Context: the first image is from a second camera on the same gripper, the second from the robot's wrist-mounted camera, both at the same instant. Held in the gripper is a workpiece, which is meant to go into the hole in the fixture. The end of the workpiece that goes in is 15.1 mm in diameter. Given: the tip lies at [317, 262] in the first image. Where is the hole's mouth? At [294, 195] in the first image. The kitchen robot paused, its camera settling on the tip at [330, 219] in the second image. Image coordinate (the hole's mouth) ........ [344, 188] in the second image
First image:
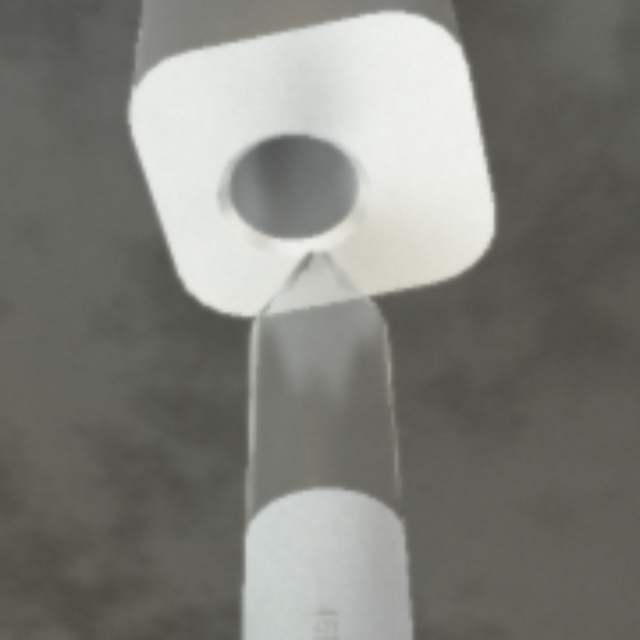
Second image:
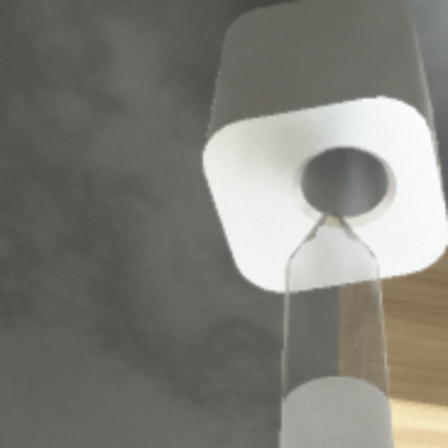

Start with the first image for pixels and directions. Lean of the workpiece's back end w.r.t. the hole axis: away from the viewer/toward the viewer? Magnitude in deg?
0°

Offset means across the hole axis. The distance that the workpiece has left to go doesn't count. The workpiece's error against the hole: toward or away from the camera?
Away

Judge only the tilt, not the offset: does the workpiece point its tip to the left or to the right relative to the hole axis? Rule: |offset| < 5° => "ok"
ok
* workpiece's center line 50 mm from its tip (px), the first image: [326, 589]
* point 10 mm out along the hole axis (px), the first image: [296, 243]
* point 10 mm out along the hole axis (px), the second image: [344, 223]
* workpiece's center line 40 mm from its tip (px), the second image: [335, 392]
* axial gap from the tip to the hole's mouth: 11.4 mm
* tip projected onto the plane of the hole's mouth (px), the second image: [331, 180]
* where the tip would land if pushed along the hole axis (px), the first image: [313, 206]
